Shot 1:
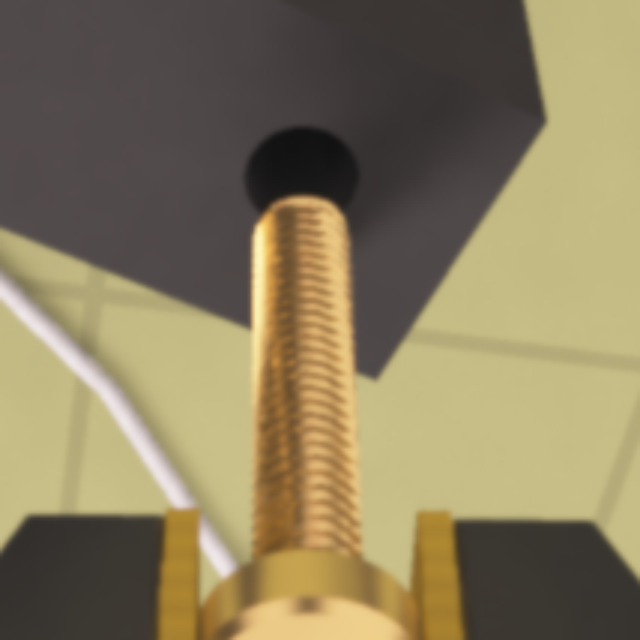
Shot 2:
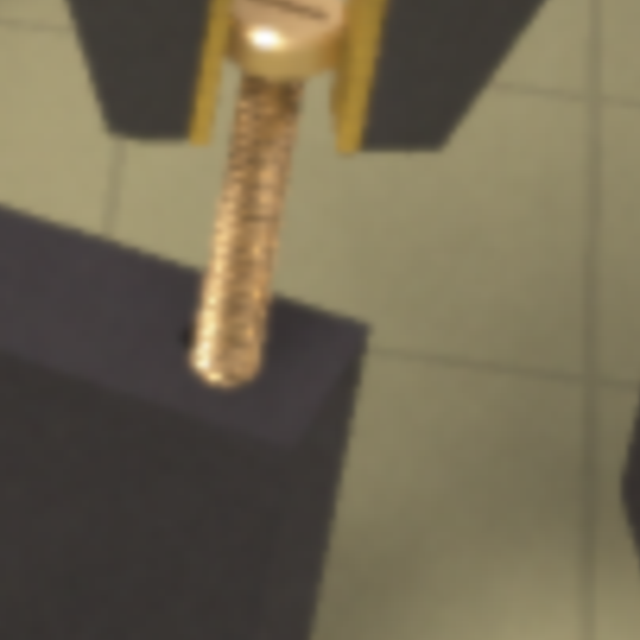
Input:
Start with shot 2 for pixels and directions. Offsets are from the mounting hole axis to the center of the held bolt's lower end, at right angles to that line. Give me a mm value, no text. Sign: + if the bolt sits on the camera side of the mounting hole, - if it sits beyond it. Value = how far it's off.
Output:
4

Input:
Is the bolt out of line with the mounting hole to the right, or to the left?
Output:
right
